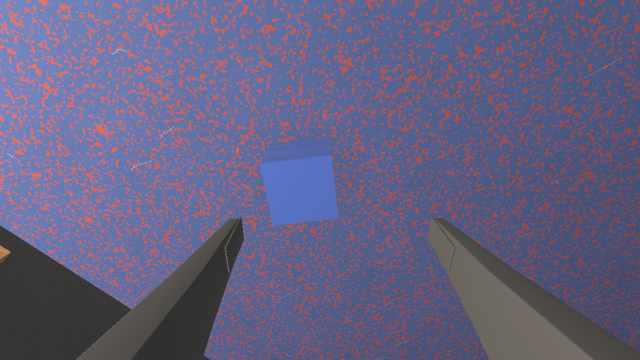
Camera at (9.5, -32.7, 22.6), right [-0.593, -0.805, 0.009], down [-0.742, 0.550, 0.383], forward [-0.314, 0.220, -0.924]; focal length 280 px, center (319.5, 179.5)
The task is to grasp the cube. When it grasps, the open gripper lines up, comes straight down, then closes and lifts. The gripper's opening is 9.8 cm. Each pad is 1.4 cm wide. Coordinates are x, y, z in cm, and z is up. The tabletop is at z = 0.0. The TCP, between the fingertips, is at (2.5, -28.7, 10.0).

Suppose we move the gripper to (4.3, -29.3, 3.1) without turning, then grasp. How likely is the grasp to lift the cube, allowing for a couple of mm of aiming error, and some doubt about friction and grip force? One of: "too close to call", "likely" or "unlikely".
likely

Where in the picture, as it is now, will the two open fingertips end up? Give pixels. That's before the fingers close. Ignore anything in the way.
(255, 155) and (390, 155)
